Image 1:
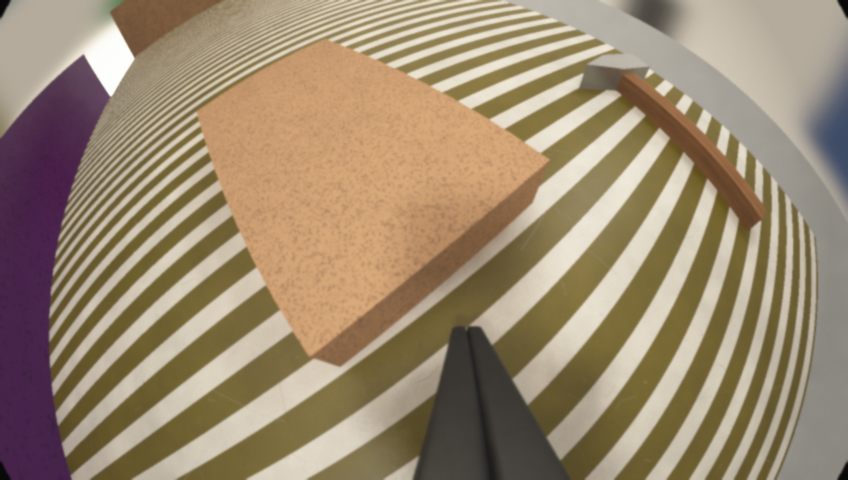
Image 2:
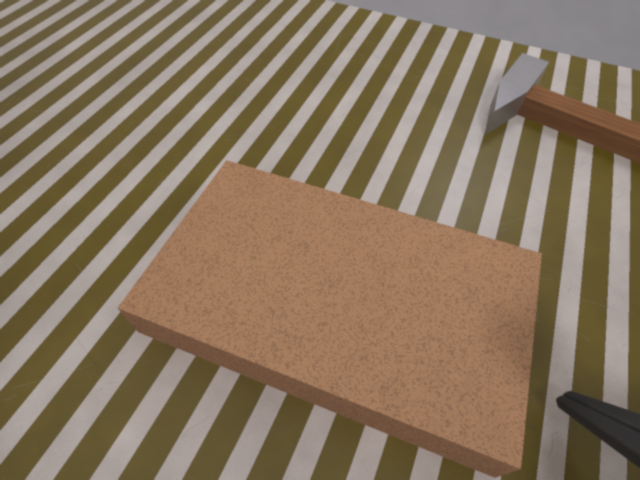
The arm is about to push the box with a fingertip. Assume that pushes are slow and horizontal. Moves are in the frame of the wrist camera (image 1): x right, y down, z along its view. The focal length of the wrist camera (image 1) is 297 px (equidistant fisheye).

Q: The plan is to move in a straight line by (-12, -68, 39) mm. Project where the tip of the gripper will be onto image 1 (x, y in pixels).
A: (430, 162)

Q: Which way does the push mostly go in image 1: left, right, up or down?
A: up

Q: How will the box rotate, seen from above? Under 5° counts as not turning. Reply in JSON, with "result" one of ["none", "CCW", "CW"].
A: {"result": "CCW"}

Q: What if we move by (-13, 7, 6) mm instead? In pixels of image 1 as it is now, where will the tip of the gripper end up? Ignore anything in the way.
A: (427, 345)
